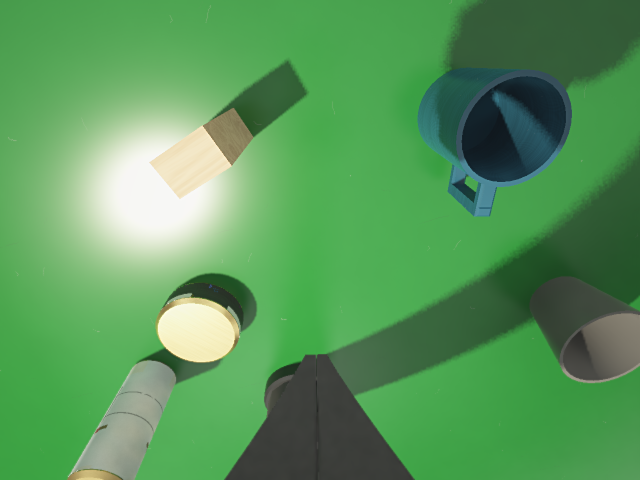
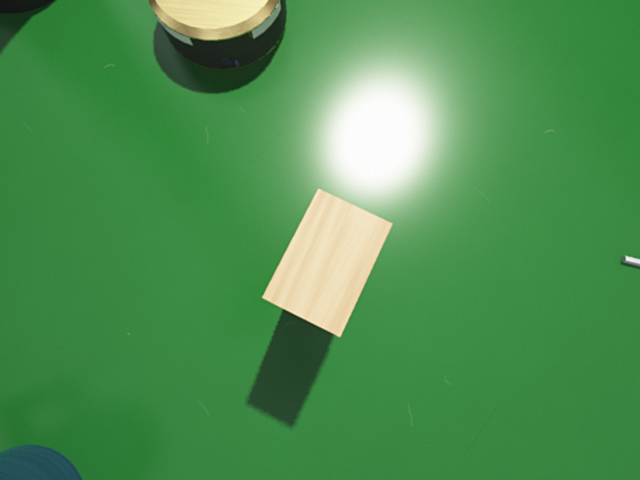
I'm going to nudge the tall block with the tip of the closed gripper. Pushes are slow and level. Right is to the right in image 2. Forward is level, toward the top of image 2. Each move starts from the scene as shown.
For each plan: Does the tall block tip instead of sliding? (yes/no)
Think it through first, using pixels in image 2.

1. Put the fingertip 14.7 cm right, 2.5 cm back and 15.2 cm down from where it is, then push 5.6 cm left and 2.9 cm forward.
Center of mass: (324, 273)
Path: (470, 341) to (330, 269)
The push is 7.1 cm up, and the edge of the base is 1.4 cm past the center of mass.
Tipping takes table friction over about 0.2, and most tables have more.
Answer: yes

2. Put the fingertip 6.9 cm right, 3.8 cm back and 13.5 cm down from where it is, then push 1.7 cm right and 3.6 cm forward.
Center of mass: (324, 273)
Path: (268, 384) to (319, 280)
The push is 8.7 cm up, and the edge of the base is 2.1 cm past the center of mass.
Tipping takes table friction over about 0.2, and most tables have more.
Answer: yes
